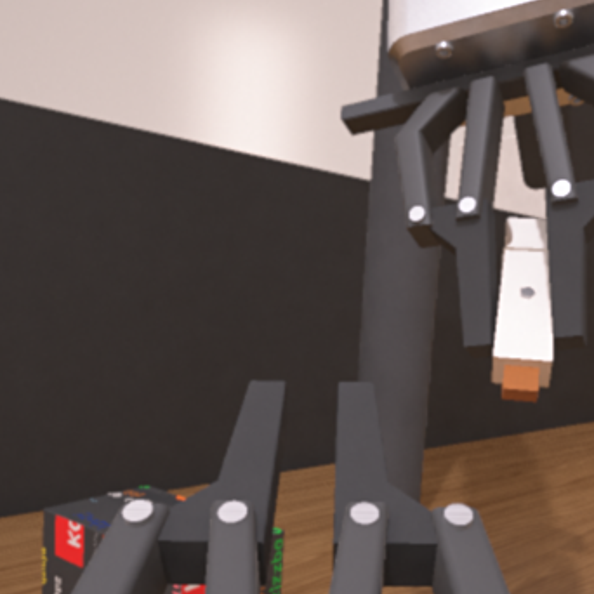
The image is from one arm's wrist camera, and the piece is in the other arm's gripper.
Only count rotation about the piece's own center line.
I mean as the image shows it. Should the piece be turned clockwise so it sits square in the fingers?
no
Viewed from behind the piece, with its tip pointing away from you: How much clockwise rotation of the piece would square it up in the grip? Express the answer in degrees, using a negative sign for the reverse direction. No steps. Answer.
14
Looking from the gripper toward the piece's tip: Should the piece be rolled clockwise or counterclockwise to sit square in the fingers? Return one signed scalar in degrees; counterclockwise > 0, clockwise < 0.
-14
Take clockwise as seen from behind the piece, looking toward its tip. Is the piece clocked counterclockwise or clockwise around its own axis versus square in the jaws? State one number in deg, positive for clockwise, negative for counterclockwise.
-14
